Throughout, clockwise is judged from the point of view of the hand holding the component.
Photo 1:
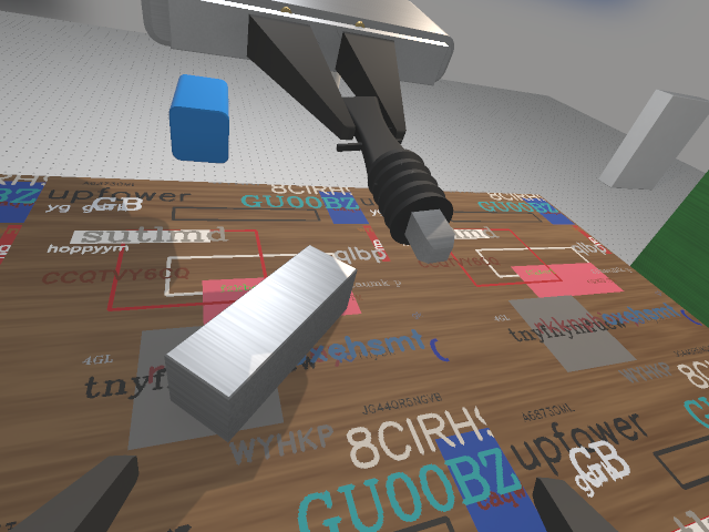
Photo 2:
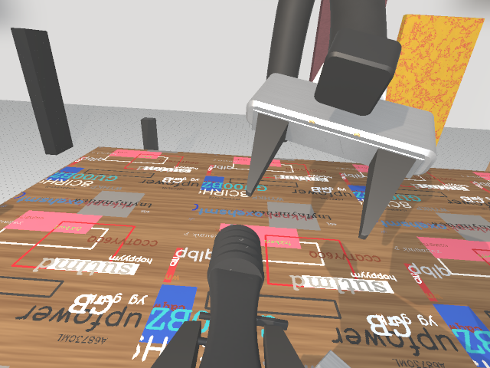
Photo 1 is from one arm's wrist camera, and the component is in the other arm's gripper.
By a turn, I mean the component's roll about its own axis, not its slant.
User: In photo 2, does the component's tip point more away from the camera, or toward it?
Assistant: away
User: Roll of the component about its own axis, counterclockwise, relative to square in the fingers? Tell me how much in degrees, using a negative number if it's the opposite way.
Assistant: -8
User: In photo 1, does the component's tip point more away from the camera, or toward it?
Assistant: toward
